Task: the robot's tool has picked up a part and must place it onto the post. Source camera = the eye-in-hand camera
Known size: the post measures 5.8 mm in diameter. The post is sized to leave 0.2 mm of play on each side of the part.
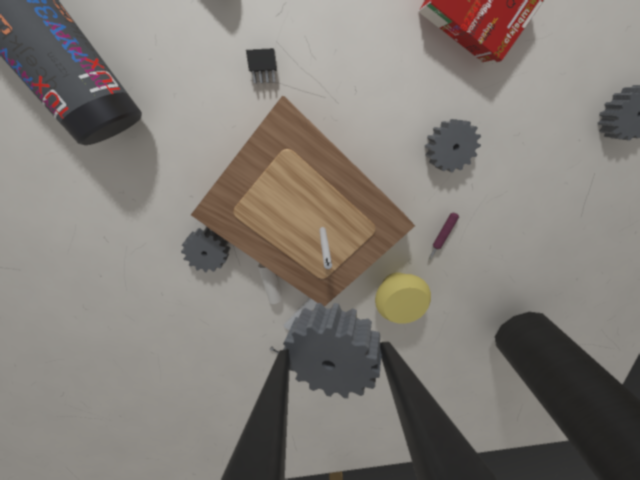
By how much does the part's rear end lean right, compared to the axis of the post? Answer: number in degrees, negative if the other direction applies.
-17.7
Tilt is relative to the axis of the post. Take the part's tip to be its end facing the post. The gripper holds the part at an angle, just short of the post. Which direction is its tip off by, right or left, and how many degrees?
Right, 17.7 degrees
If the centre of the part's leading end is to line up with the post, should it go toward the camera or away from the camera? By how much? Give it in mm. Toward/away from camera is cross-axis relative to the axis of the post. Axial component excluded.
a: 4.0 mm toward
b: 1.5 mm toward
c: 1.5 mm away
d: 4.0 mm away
c
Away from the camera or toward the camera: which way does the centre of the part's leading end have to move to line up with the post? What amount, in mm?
1.5 mm away
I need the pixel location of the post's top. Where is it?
(328, 266)
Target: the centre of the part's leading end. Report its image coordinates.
(335, 338)
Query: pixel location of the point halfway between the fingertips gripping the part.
(334, 351)
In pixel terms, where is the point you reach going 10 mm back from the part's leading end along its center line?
(331, 355)
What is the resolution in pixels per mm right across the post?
1.4
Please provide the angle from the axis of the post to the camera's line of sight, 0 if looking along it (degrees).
32.2
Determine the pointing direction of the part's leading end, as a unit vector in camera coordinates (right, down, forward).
[0.25, -0.46, 0.85]
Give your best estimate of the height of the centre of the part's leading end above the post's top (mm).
69.0
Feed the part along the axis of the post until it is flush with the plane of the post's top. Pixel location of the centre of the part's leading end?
(325, 264)
